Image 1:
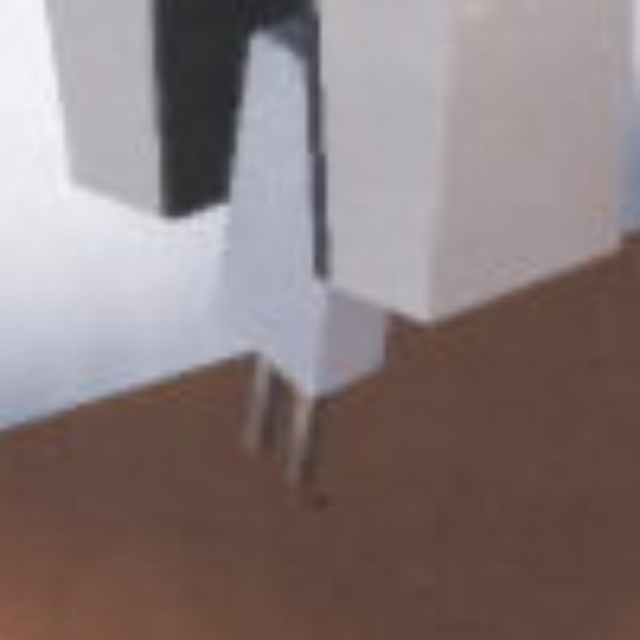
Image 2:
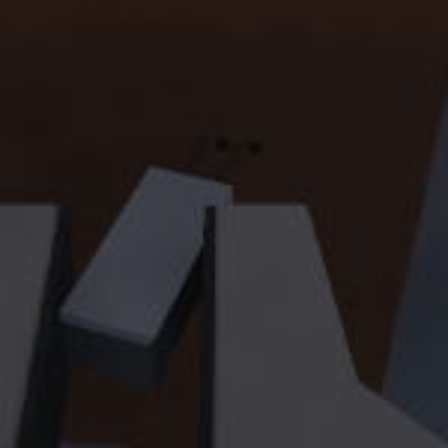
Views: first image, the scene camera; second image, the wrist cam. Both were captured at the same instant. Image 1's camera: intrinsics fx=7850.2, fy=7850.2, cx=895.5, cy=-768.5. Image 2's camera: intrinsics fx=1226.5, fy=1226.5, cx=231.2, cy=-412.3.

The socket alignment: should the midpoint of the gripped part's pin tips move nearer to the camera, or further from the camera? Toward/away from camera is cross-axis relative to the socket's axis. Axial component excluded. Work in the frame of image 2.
Further
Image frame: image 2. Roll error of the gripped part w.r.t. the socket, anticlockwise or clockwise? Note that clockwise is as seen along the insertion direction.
Anticlockwise
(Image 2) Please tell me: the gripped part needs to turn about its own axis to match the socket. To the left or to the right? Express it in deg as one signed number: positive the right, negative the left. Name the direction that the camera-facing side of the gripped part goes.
9
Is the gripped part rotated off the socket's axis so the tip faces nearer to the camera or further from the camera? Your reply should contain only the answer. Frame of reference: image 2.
Further
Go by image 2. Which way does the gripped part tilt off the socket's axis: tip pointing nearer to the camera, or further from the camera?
Further
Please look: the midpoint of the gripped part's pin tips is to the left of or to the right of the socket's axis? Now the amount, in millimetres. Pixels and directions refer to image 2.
Left, 1 mm
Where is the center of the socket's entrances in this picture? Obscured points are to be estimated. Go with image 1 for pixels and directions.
[301, 491]
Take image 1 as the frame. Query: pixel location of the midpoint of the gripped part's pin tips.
[278, 466]
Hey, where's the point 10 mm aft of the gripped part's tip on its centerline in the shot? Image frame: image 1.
[306, 271]
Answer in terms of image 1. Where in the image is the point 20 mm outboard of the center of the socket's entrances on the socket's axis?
[260, 22]
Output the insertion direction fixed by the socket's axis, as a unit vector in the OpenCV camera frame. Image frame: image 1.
[0.06, 0.97, 0.24]
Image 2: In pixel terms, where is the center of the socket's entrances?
[238, 147]
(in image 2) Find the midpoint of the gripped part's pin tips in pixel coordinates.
[221, 143]
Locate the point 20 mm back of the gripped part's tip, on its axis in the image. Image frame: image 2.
[109, 345]
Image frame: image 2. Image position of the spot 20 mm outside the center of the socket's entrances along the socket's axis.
[253, 375]
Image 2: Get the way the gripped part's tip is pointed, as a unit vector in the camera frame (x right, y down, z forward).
[0.32, -0.17, 0.93]
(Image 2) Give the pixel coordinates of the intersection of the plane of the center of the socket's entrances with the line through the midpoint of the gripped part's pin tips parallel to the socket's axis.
[220, 124]
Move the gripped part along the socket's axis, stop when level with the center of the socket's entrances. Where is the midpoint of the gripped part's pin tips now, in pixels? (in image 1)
[283, 516]
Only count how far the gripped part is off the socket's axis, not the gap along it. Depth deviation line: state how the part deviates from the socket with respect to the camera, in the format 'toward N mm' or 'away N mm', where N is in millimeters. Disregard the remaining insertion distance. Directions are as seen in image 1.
toward 2 mm
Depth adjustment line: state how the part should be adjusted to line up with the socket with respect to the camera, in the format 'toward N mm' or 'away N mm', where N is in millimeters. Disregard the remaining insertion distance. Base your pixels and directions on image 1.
away 2 mm
